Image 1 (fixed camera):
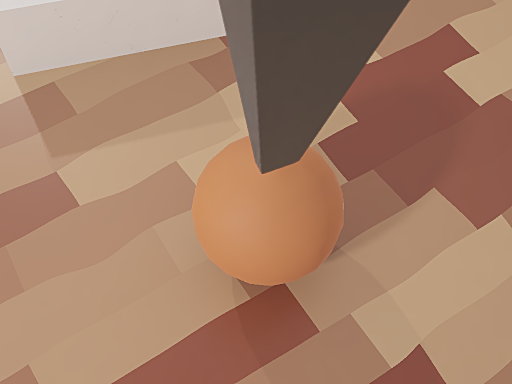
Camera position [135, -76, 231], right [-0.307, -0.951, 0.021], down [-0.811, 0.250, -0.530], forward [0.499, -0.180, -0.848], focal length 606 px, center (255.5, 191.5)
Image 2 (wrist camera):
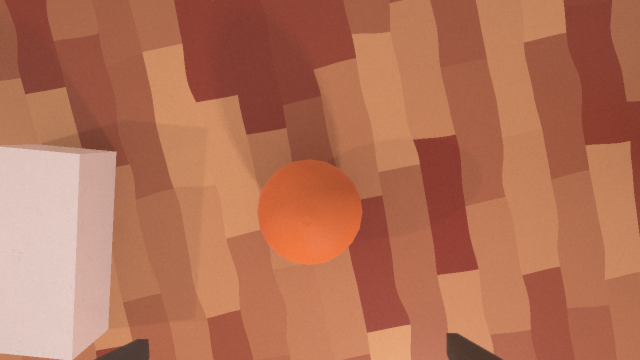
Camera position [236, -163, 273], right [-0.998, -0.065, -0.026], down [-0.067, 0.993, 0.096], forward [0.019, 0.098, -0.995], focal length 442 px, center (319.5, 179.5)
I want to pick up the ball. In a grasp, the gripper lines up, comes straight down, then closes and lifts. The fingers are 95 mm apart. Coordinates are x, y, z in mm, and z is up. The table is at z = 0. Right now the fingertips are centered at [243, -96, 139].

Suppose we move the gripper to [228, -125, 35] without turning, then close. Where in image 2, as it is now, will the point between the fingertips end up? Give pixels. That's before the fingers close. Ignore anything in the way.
[340, 206]

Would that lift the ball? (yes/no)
yes

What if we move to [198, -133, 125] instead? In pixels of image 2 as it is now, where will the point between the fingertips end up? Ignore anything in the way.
[435, 230]

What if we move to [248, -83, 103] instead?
[287, 334]
